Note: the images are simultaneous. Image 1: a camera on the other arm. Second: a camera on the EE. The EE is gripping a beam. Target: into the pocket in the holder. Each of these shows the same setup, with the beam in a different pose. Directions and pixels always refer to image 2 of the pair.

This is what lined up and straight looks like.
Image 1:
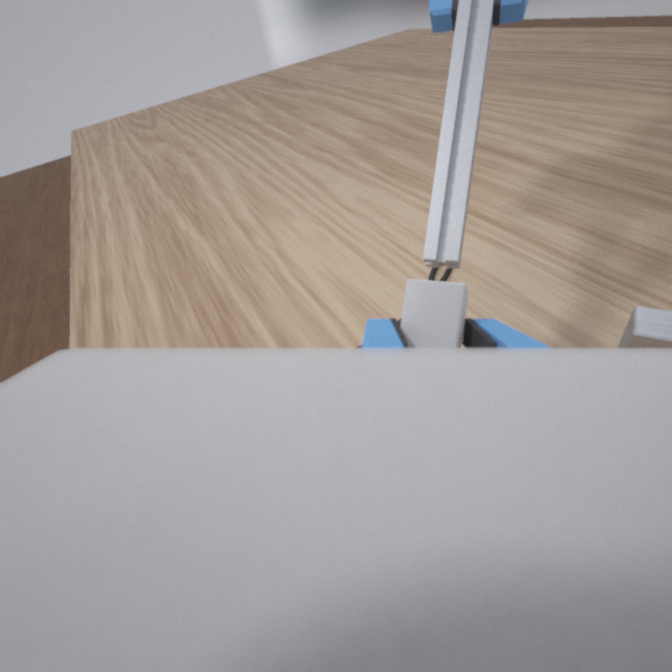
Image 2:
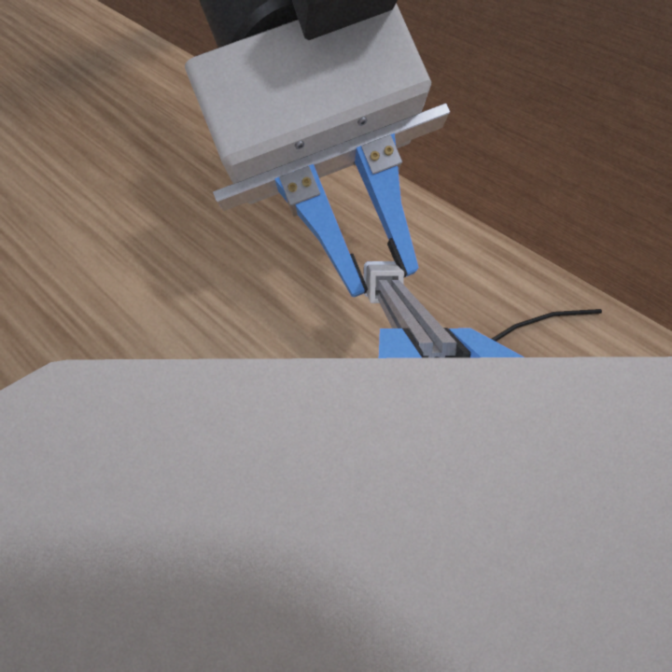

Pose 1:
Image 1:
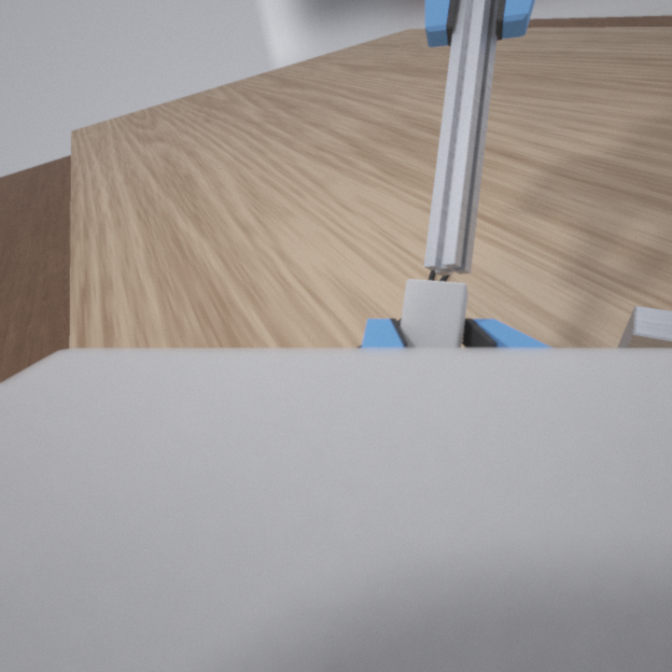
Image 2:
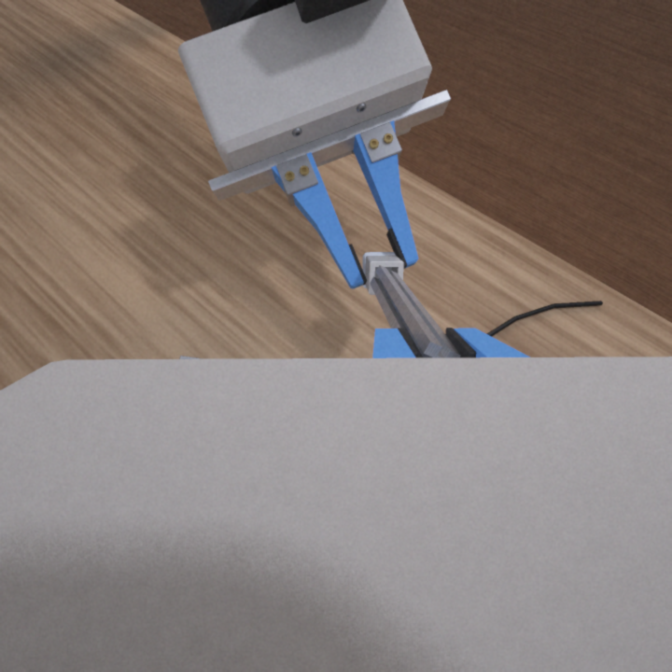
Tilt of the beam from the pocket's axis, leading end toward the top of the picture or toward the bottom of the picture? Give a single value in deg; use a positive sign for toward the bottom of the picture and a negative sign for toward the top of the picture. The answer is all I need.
-3
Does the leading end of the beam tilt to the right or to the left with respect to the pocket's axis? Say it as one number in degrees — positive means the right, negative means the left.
-1
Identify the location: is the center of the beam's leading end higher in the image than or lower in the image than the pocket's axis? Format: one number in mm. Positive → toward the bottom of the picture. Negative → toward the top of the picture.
-1.0
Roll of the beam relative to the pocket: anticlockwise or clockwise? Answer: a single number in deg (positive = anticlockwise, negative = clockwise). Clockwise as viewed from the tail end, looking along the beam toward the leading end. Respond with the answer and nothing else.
-26
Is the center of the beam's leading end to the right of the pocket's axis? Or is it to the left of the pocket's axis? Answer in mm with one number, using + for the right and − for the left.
-2.0
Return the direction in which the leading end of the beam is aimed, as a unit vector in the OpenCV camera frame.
[-0.05, -0.38, 0.92]
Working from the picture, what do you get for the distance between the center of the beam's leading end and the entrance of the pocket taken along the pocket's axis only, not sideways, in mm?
4.9

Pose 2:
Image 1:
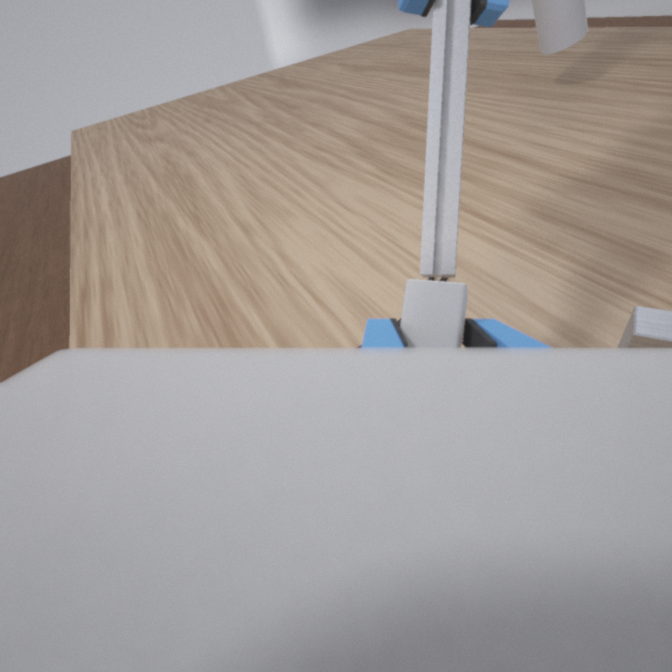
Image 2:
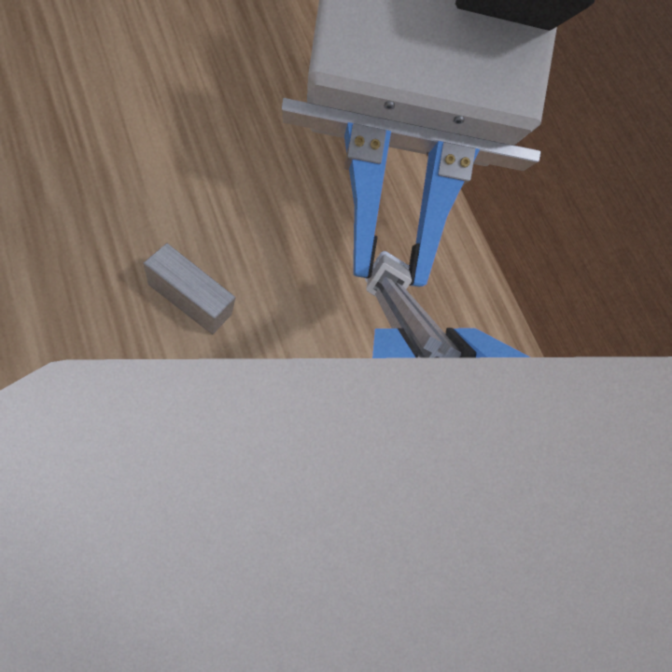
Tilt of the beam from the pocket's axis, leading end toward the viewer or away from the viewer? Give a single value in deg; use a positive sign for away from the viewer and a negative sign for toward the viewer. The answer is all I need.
4
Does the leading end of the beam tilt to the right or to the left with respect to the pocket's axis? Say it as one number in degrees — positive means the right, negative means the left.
-7
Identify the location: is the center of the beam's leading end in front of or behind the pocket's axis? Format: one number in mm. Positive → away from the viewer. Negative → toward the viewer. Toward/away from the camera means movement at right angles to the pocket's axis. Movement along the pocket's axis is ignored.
1.4
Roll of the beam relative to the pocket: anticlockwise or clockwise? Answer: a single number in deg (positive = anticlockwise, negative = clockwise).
3
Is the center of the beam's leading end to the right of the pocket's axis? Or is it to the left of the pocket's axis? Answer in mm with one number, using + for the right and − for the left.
-0.1
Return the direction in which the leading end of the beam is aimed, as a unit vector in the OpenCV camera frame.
[-0.01, -0.31, 0.95]
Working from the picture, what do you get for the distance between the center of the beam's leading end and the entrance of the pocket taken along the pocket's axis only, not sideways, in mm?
3.5
